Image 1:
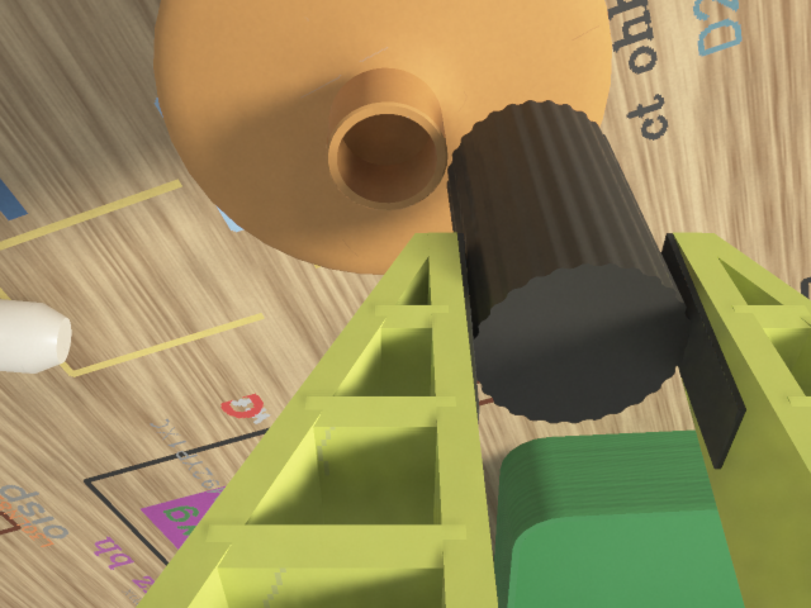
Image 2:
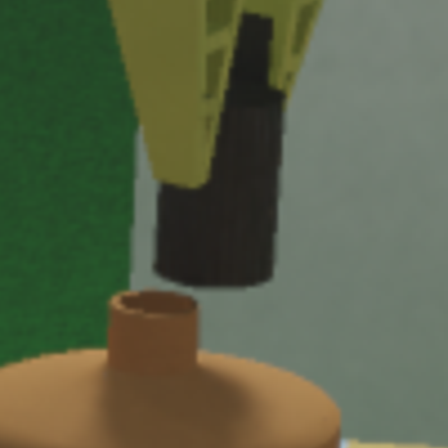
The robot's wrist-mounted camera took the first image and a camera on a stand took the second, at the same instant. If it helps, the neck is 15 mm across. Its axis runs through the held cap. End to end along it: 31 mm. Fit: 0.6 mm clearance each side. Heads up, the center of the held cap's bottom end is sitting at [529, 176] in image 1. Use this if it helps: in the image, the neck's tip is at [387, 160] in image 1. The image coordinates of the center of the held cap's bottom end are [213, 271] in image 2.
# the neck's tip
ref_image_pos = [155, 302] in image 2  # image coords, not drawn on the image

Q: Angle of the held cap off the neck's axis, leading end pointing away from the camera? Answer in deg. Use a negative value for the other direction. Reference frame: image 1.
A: -1
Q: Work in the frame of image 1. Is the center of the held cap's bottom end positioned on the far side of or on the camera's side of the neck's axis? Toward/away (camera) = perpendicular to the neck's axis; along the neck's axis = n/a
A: Far side
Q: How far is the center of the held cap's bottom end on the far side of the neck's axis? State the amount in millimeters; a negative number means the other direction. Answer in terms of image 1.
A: 5
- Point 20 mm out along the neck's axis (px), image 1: [389, 255]
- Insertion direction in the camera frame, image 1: [-0.03, -0.63, 0.78]
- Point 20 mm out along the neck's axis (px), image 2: [160, 185]
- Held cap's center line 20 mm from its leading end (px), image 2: [221, 157]
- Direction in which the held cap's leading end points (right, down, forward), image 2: [-0.08, 0.99, 0.15]
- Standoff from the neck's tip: 1 mm
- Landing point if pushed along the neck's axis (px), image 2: [213, 278]
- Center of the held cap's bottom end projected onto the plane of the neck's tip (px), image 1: [527, 171]
